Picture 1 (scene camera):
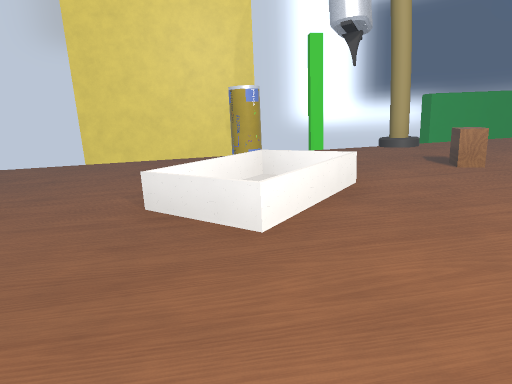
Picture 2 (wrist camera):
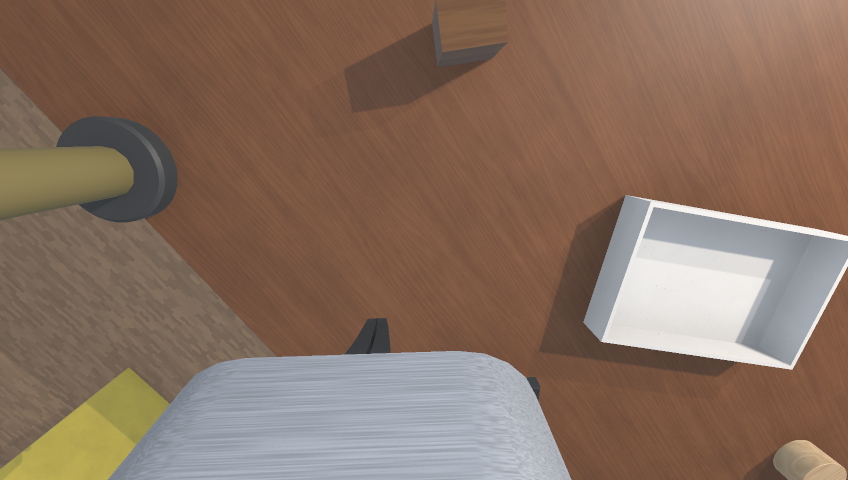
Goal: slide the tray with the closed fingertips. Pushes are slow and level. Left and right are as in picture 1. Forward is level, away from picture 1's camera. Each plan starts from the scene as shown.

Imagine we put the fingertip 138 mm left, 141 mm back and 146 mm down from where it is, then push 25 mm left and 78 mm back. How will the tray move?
It slides along with almost no turn.

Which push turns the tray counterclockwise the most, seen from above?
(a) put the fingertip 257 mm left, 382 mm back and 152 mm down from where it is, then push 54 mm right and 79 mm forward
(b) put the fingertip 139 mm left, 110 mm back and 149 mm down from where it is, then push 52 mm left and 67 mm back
(b)

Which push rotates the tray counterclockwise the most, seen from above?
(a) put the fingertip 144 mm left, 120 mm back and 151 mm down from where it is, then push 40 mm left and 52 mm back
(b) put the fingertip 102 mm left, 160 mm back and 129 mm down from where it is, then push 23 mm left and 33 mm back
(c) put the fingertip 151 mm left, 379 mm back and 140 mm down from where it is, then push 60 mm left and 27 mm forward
(a)

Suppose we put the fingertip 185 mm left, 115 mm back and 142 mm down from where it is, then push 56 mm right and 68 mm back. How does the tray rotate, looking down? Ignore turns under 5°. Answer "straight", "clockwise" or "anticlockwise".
clockwise

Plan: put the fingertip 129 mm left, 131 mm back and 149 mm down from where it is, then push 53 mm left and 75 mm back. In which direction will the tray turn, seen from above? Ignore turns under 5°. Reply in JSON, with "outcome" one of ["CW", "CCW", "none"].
{"outcome": "CCW"}

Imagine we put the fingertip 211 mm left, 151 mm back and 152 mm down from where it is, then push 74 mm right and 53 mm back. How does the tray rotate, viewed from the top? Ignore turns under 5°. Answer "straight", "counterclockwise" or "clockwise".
clockwise

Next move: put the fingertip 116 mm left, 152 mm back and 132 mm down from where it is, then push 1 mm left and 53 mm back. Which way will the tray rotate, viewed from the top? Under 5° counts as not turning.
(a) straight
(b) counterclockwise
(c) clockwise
c

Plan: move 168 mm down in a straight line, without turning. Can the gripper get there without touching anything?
No.

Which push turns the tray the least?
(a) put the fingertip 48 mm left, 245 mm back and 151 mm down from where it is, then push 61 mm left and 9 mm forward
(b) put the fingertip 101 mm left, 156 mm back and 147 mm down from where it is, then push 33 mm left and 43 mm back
(b)

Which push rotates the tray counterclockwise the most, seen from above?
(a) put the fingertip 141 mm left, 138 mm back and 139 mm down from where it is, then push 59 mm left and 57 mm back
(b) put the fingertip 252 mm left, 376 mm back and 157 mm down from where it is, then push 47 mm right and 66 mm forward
(a)

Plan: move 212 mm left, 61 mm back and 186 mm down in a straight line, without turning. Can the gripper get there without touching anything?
No.
